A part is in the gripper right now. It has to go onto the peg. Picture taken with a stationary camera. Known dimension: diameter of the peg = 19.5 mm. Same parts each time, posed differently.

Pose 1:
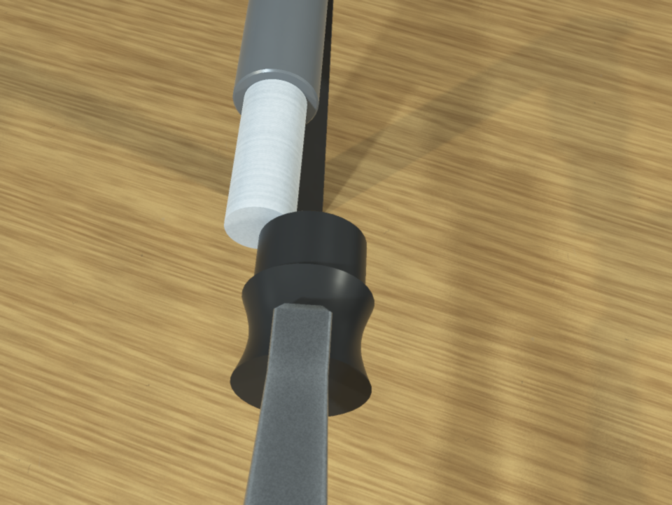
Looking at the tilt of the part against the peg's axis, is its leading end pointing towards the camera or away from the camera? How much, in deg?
0°
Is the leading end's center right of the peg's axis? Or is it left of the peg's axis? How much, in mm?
right, 15.0 mm
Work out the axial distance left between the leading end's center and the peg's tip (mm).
3.9 mm

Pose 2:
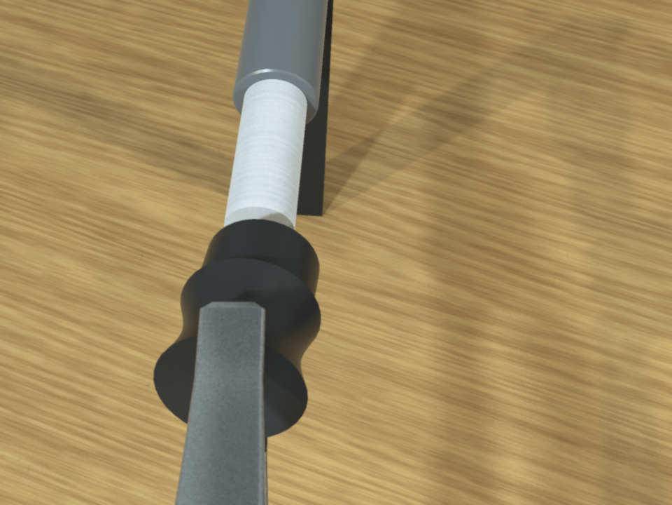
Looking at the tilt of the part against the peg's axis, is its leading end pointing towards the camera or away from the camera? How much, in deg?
away, 14°
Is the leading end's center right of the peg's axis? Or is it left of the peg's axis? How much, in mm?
right, 2.2 mm
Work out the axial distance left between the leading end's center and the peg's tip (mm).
15.3 mm

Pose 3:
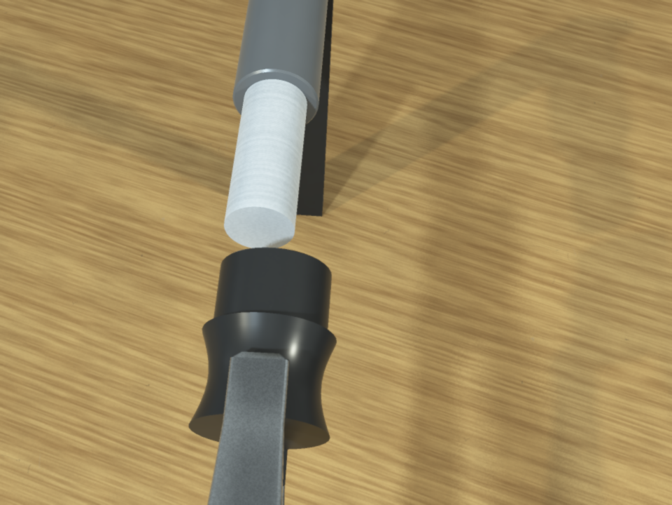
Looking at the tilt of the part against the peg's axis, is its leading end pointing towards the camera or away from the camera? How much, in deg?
towards, 10°
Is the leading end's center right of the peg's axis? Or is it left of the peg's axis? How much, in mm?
right, 5.9 mm
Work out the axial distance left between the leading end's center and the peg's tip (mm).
13.7 mm

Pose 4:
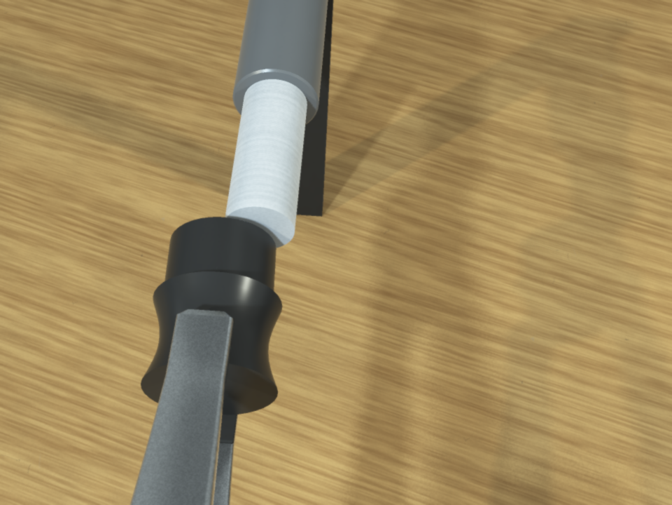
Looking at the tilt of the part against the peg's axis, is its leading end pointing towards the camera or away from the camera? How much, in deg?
towards, 3°
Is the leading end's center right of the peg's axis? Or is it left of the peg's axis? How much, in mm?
left, 9.1 mm
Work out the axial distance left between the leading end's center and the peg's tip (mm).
1.6 mm

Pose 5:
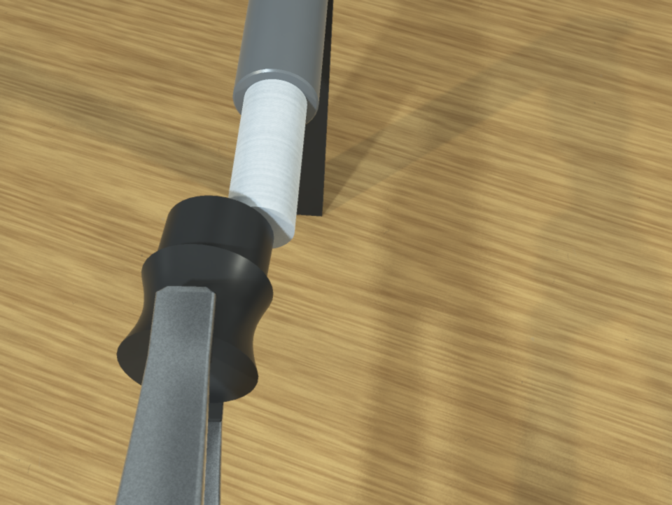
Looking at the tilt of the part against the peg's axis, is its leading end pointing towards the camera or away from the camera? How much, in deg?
away, 2°
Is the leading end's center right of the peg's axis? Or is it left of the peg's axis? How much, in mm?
left, 10.4 mm
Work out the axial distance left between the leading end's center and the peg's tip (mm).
1.9 mm

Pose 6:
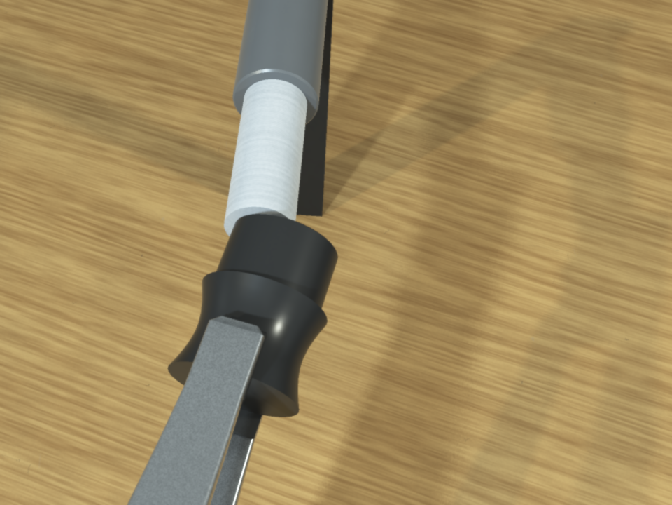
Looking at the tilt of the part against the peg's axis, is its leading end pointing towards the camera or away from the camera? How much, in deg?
towards, 11°
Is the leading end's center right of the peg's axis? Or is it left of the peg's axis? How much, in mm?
right, 7.7 mm
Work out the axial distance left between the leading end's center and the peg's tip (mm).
4.2 mm

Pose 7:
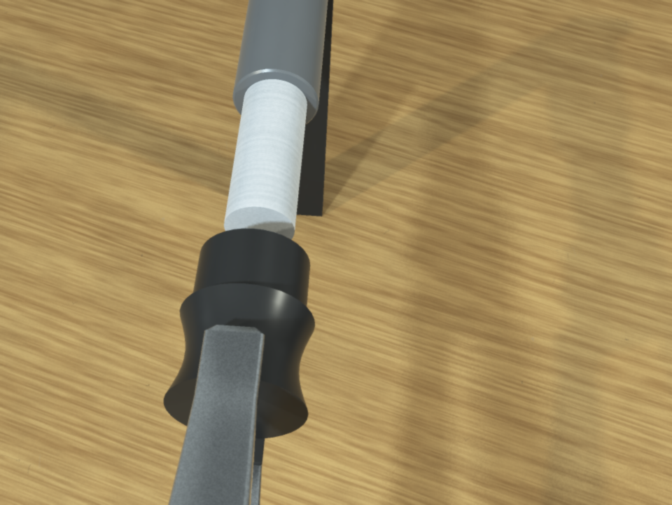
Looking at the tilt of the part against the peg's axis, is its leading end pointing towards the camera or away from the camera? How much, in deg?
0°
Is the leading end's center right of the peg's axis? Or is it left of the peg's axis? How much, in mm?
0.0 mm
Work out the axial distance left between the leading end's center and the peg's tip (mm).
10.8 mm

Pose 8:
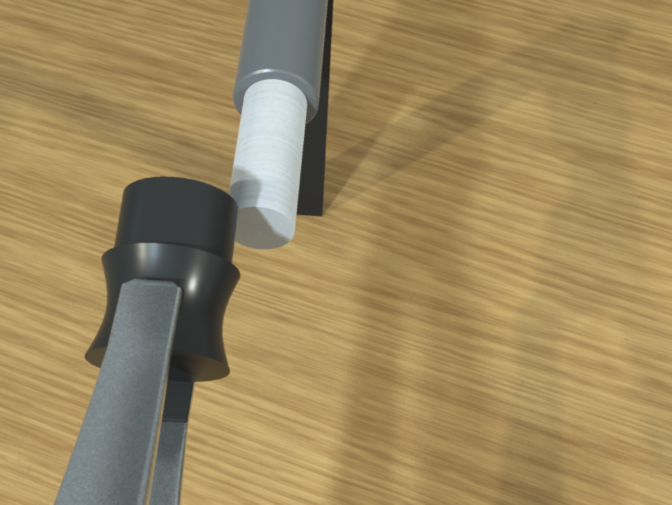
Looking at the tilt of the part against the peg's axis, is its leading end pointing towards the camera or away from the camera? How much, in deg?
towards, 14°
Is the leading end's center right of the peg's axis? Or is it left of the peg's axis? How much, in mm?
left, 21.6 mm
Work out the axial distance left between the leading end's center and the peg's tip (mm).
3.7 mm
